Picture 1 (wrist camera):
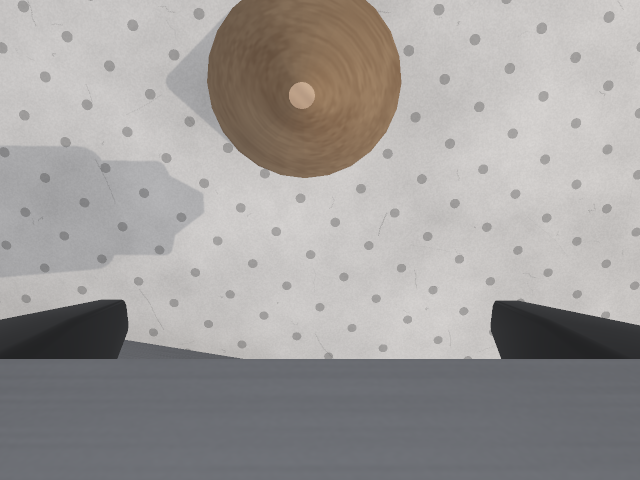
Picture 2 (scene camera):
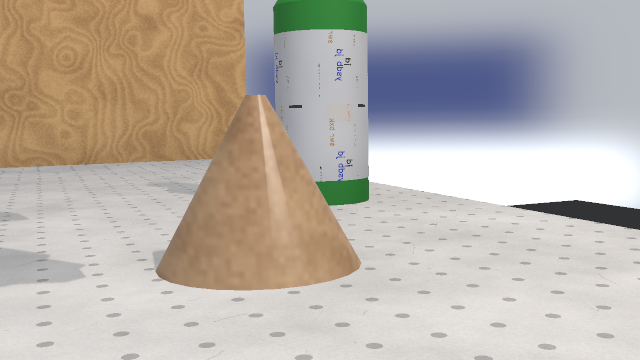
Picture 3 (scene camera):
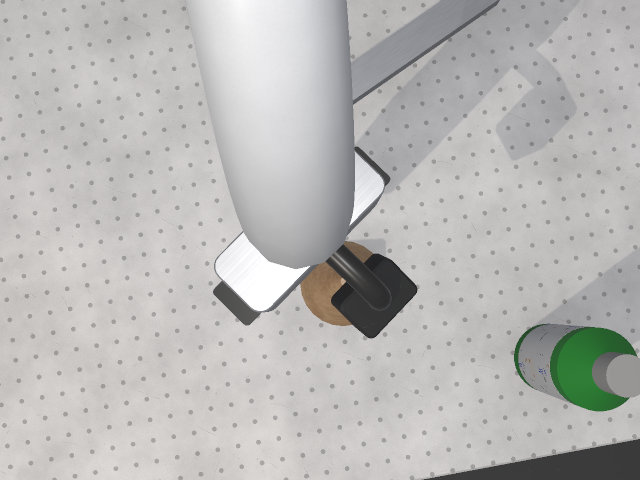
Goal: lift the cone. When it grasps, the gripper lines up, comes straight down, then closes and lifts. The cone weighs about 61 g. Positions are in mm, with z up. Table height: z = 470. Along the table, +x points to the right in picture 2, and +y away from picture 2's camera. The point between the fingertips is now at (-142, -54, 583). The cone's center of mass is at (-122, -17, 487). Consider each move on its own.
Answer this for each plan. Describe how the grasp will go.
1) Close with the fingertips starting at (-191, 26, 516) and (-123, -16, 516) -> A finger hits the cone on the way in.
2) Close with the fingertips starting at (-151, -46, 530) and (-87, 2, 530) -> It slips out as the fingers close.
